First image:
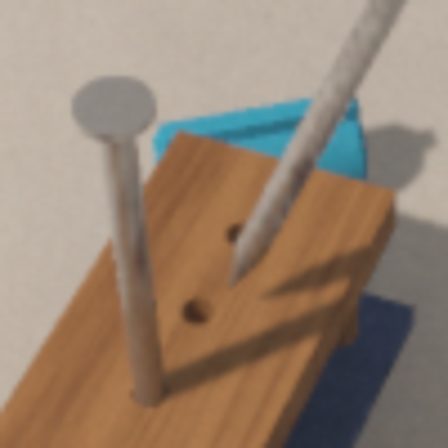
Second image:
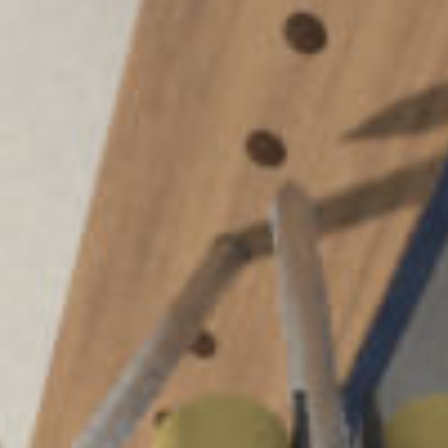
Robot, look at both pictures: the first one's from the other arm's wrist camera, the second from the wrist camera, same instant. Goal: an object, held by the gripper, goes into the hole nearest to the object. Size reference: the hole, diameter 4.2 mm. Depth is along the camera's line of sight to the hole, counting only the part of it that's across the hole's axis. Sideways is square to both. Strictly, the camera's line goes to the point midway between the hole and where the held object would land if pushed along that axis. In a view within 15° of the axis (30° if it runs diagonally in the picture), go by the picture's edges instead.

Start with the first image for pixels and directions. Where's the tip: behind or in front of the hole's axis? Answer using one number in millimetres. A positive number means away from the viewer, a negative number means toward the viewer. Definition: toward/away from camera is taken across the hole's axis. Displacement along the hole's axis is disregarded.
-0.3

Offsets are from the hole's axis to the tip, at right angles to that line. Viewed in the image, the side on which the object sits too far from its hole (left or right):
Right

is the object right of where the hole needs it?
yes

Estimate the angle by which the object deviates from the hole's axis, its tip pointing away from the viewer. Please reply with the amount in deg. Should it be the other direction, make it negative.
-7.6

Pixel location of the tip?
(229, 287)

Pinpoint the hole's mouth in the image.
(197, 311)

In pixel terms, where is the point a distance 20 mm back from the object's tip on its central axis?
(299, 160)

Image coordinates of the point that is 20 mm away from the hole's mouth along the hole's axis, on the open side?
(187, 196)

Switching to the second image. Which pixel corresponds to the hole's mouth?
(265, 149)

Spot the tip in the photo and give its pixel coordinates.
(289, 180)

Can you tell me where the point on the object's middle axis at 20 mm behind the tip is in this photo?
(301, 281)

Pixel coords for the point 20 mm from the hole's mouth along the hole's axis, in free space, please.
(177, 276)

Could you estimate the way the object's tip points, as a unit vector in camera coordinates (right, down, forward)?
[0.00, -0.57, 0.82]

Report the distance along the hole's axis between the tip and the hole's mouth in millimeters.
4.3 mm

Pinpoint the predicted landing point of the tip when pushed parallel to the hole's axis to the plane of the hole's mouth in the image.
(306, 154)

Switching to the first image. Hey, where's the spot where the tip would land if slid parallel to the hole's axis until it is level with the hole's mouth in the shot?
(231, 311)

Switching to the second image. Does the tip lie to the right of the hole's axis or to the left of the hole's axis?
right
